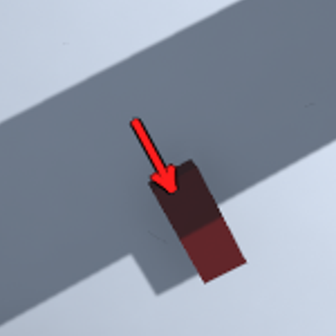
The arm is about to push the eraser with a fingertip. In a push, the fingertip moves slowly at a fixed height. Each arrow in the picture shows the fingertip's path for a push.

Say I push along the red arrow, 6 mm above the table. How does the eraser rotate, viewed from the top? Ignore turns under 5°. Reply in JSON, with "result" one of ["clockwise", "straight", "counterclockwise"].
{"result": "straight"}
